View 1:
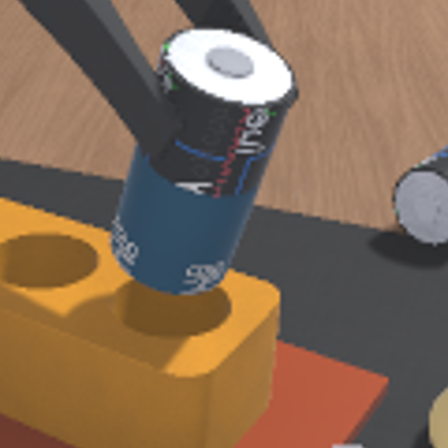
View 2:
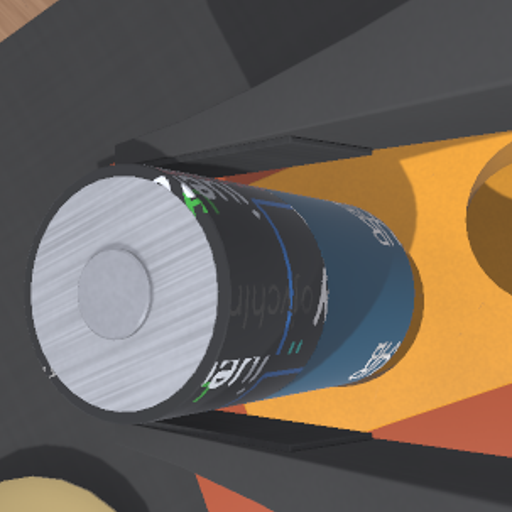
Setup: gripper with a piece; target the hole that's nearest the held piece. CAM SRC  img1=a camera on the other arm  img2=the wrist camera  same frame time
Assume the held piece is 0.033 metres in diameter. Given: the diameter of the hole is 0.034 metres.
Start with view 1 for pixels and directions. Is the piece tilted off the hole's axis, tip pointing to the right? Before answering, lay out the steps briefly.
Tip at (169, 251)
50 mm back along its center line: (218, 101)
If it were straight, that would be at (173, 74)
The difference has a component of 44.5 px to the right
At about 4.08 px/mm, that's 44.5 / 4.08 = 10.9 mm
Its tail end leans asin(10.9 / 50) = 13° that way, so its tip points to the left
=> no
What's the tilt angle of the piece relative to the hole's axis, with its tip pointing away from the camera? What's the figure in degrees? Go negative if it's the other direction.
13
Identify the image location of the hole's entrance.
(171, 303)
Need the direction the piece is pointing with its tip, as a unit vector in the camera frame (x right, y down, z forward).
[-0.11, 0.73, 0.67]
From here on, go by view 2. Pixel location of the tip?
(327, 294)
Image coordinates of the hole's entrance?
(336, 301)
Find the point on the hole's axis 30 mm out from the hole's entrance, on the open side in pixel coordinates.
(315, 298)
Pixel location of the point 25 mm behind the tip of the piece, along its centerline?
(258, 294)
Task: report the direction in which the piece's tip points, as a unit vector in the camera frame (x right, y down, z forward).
[0.56, 0.00, 0.83]
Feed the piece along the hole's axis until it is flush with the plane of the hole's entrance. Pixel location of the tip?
(337, 296)
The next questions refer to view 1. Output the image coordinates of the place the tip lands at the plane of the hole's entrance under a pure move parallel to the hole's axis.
(167, 304)
